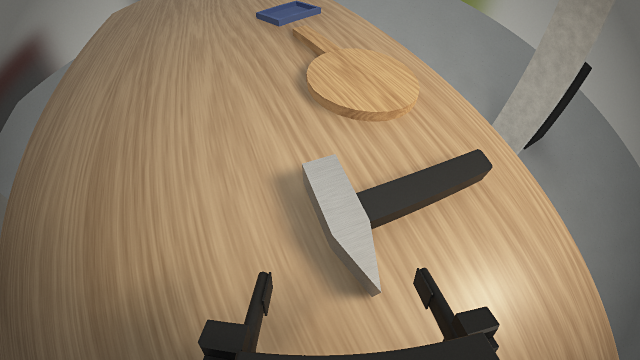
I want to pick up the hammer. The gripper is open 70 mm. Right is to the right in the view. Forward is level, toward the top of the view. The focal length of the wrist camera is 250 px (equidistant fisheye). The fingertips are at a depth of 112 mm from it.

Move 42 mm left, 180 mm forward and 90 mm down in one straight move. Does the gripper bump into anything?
Yes.

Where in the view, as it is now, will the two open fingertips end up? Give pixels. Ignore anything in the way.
[263, 131] and [323, 131]

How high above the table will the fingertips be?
-27 mm

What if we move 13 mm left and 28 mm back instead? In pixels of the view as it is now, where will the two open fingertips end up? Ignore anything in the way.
[242, 333] and [394, 333]

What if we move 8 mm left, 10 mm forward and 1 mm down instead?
[257, 258] and [397, 257]

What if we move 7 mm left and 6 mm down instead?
[260, 280] and [398, 279]

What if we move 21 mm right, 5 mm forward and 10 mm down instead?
[316, 274] and [440, 266]

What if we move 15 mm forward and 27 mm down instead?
[281, 262] and [396, 260]

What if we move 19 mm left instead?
[233, 276] and [378, 278]

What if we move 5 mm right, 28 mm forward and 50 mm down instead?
[293, 253] and [391, 251]
